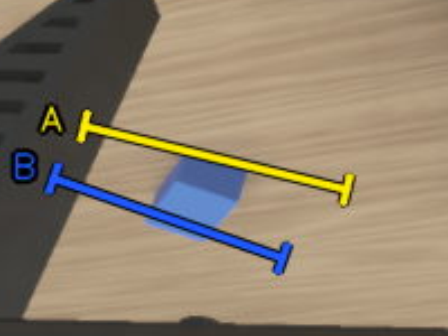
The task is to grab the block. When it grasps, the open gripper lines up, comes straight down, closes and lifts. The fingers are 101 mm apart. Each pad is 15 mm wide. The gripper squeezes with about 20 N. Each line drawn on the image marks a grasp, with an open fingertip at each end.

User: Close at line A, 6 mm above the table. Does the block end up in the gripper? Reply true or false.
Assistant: false
